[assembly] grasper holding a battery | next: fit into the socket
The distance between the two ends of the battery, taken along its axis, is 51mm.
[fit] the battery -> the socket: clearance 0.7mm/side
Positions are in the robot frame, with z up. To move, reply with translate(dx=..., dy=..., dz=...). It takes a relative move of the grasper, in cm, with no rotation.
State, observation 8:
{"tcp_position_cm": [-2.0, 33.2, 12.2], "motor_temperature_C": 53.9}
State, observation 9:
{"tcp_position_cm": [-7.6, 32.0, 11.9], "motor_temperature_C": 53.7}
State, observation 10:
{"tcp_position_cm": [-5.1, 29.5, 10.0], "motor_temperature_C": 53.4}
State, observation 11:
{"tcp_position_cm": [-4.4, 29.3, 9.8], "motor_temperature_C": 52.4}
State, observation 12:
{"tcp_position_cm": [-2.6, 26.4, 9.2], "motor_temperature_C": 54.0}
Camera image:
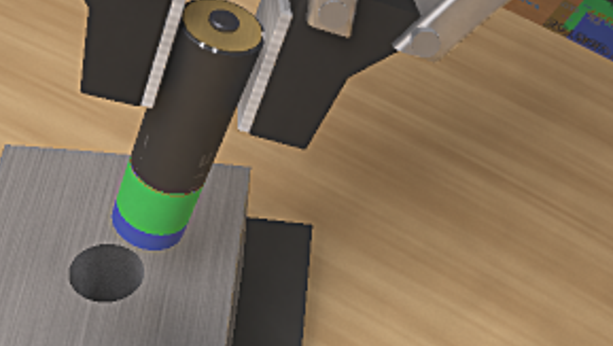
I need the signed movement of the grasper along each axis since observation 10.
[2.5, -3.1, -0.8]
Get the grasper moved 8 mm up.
translate(dx=0.0, dy=0.0, dz=0.8)
